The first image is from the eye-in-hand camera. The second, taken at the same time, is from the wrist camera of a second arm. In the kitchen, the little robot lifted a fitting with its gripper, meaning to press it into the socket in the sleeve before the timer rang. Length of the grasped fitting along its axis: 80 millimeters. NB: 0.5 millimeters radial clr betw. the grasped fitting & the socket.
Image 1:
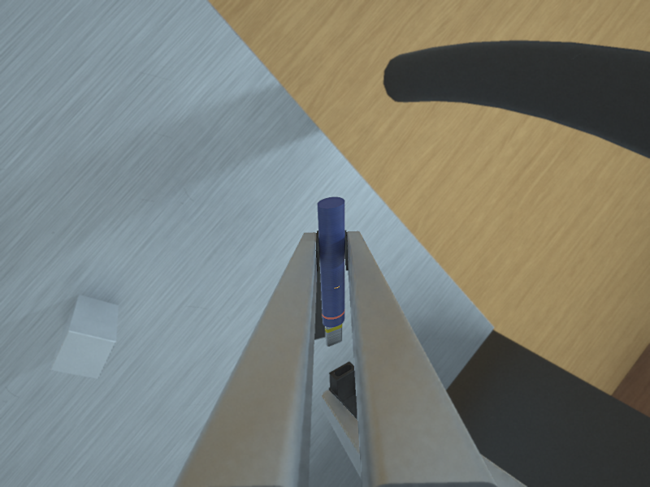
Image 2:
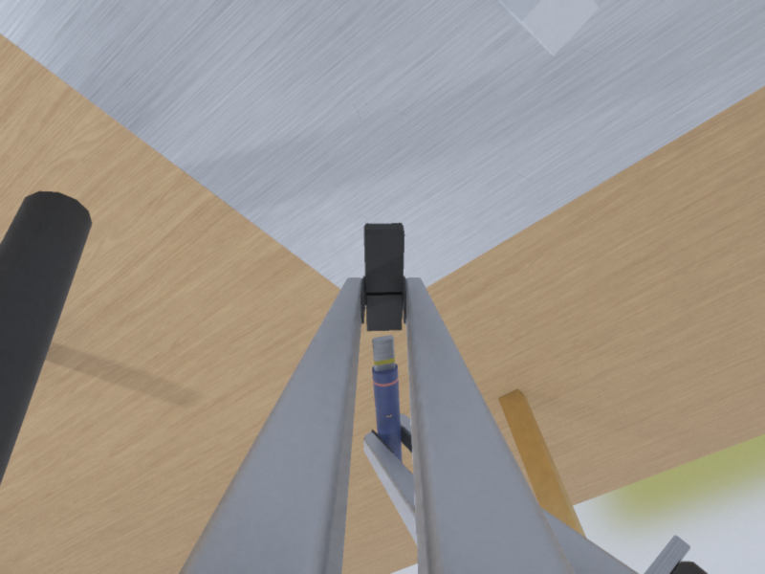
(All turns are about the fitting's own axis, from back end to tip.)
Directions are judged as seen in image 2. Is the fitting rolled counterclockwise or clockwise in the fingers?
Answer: Clockwise
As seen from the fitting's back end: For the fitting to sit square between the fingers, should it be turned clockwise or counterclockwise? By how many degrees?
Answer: Clockwise, 26 degrees
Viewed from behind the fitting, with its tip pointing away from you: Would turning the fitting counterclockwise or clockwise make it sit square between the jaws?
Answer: Clockwise
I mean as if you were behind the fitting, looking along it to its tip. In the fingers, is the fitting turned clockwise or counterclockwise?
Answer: Counterclockwise
